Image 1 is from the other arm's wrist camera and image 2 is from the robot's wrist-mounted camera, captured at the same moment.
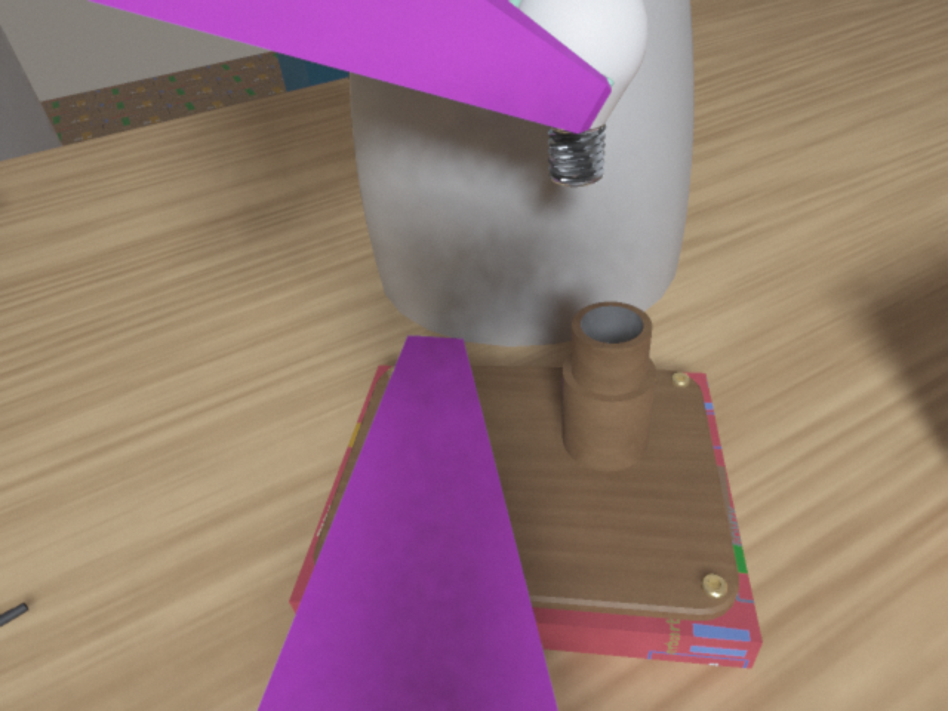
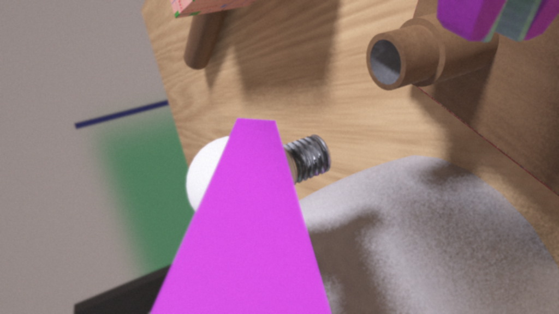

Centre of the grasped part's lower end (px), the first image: [576, 175]
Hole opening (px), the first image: [611, 324]
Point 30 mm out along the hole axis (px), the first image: [620, 194]
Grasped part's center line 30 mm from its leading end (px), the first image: [578, 21]
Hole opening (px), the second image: [384, 62]
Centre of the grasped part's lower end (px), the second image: [320, 153]
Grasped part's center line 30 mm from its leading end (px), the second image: [225, 187]
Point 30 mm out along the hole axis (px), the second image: [297, 86]
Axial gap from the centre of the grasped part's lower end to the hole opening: 25 mm
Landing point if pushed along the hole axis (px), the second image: [386, 129]
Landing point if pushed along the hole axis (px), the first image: [574, 274]
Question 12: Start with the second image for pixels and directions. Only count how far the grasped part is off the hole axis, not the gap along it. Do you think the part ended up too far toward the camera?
No
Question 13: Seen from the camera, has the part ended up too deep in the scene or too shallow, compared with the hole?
Too deep
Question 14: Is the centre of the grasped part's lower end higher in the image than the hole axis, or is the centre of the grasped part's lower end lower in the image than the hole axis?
Lower
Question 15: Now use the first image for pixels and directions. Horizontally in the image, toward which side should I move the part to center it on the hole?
The right.
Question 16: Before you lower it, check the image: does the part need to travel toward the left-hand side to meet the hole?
No
